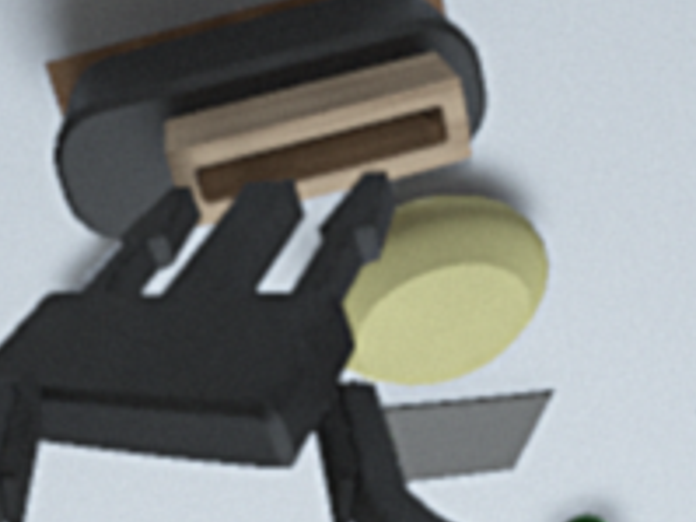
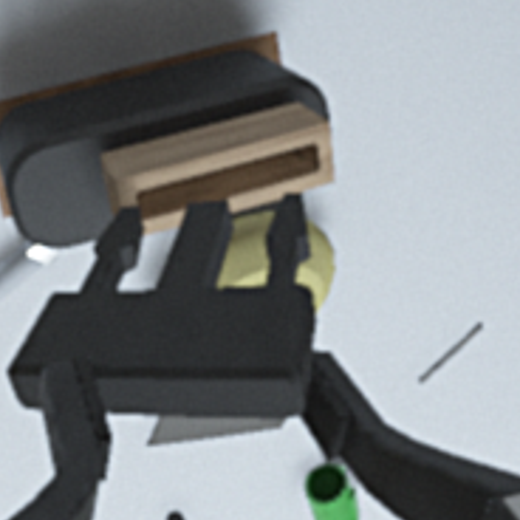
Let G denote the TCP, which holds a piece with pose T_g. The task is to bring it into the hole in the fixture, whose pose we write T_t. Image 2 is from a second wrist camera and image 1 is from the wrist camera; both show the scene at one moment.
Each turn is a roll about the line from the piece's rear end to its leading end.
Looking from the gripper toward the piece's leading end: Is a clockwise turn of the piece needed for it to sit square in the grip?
yes
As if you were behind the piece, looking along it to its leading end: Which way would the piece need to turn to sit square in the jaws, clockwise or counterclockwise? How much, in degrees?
clockwise, 23 deg
